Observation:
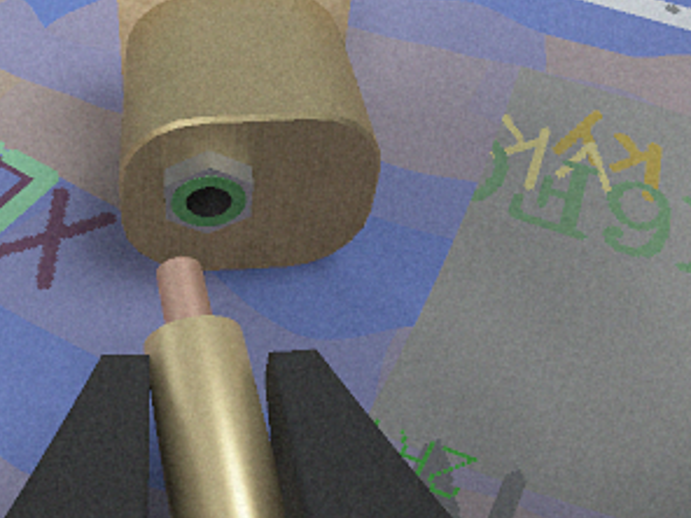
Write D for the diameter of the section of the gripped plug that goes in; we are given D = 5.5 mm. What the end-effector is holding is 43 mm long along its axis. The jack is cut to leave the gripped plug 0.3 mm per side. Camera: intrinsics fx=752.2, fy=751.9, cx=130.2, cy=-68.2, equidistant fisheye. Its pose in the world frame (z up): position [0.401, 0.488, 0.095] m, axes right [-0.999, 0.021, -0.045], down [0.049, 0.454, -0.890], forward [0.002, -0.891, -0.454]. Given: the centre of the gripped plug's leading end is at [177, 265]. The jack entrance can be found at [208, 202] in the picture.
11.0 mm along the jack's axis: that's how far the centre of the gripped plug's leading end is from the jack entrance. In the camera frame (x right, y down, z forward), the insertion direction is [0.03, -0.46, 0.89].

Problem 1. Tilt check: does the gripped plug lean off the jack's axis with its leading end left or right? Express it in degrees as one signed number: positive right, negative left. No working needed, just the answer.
-8

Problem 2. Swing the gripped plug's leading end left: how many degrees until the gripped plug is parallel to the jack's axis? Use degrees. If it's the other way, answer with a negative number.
-8

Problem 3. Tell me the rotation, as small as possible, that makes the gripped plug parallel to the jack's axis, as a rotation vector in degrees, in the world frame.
[2, 0, -8]

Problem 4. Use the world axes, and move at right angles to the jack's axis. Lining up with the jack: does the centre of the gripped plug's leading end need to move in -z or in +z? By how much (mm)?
-z, 1 mm

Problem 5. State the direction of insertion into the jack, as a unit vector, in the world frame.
[-0.05, -1.00, 0.00]

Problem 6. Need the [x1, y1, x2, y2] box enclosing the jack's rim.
[185, 186, 231, 217]

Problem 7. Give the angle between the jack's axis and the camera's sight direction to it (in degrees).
48°

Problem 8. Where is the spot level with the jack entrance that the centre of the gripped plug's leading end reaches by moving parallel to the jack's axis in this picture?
[176, 199]

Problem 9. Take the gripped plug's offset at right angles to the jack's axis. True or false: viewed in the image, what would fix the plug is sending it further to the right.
True

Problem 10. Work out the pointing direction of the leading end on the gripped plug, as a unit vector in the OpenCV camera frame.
[-0.11, -0.47, 0.87]

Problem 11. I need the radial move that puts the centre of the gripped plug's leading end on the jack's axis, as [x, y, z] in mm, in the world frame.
[-4.2, 0.2, -0.6]

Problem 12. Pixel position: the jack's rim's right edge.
[231, 200]

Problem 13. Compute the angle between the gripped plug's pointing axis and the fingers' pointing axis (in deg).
13°

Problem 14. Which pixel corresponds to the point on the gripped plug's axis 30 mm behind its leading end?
[224, 496]
